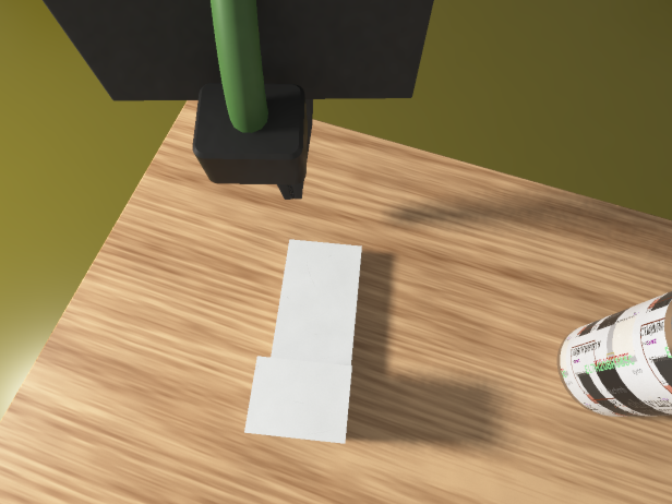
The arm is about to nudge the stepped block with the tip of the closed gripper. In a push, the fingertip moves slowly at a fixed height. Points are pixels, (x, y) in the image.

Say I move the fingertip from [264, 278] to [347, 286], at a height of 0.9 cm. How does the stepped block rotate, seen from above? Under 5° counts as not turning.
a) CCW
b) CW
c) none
b

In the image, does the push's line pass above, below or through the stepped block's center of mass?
Above it

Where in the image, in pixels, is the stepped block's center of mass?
[309, 361]
